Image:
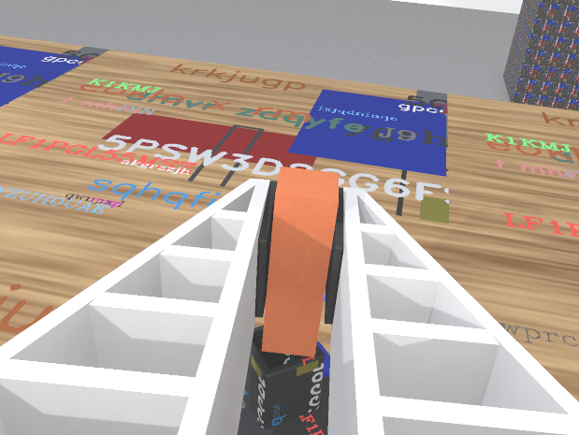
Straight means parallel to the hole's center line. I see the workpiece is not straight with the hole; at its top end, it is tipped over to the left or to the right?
It is tipped to the right.

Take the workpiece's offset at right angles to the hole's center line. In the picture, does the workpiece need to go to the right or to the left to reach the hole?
It needs to go to the left.

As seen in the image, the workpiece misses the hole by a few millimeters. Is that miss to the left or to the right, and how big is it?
To the right, 1.5 mm

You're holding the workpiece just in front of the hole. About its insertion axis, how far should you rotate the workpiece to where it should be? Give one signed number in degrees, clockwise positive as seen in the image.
-31°

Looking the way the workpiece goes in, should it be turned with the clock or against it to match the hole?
Against it

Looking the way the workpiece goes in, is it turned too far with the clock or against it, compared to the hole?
With it
